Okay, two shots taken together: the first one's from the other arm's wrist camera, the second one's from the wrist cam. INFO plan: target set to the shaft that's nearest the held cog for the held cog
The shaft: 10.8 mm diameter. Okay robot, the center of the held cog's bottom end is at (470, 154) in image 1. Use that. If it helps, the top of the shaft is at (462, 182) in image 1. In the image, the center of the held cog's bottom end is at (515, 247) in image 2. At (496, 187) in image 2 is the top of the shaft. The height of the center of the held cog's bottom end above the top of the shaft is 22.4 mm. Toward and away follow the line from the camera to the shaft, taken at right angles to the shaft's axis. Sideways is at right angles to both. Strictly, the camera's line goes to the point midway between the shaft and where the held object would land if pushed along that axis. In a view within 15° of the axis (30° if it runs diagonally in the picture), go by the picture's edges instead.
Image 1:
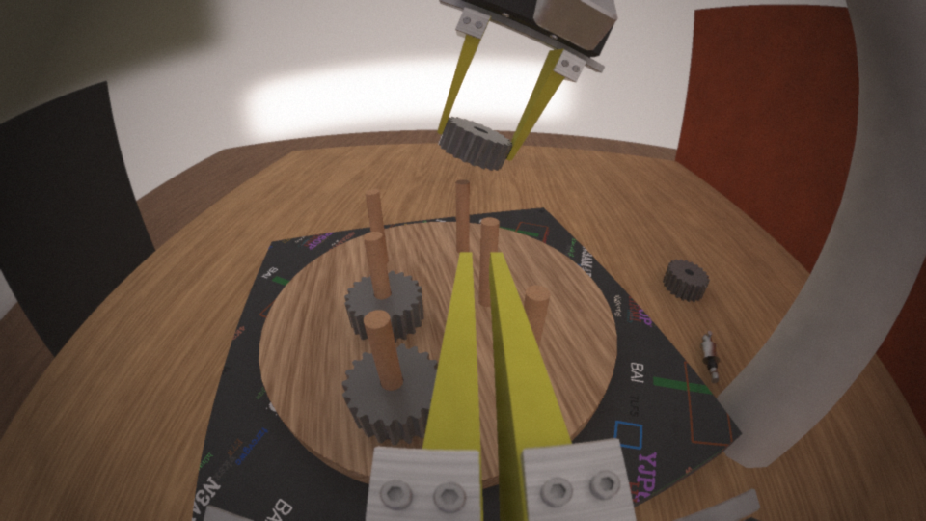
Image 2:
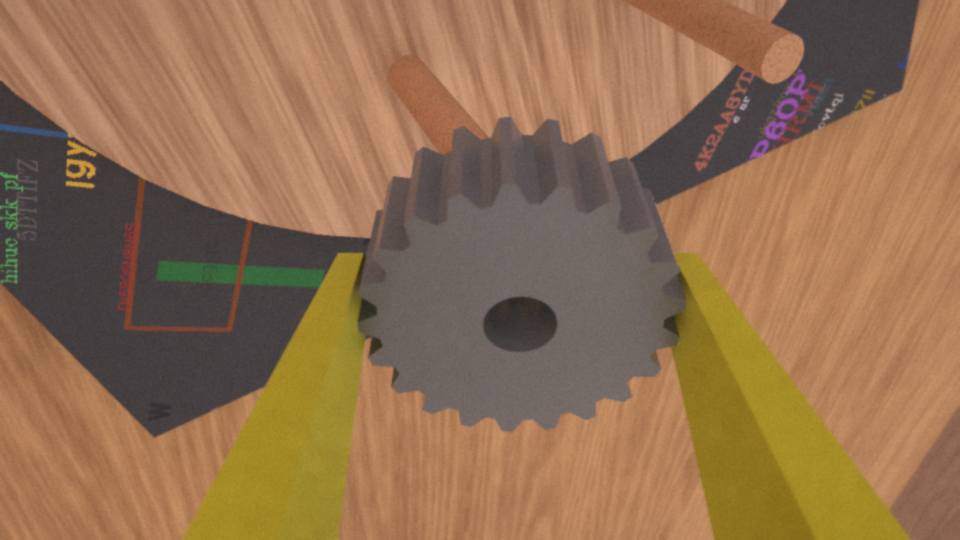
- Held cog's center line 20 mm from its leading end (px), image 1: (480, 130)
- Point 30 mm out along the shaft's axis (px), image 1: (462, 144)
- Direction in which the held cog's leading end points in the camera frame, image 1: [-0.37, 0.77, 0.53]
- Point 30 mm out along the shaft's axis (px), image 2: (563, 271)
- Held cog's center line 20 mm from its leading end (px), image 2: (520, 323)
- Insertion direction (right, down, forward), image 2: [-0.37, -0.57, 0.73]
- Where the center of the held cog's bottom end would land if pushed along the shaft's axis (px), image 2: (469, 186)
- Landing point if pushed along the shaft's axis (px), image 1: (470, 182)
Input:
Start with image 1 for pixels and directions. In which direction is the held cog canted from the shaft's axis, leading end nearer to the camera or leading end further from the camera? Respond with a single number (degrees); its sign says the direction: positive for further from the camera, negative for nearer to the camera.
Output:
0.5
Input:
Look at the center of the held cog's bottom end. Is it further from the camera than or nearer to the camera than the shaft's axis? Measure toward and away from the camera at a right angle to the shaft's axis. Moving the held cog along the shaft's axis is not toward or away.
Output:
Nearer
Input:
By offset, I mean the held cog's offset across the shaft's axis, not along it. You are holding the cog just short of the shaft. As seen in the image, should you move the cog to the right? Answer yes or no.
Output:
No
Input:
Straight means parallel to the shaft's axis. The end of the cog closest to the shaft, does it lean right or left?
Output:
It leans left.
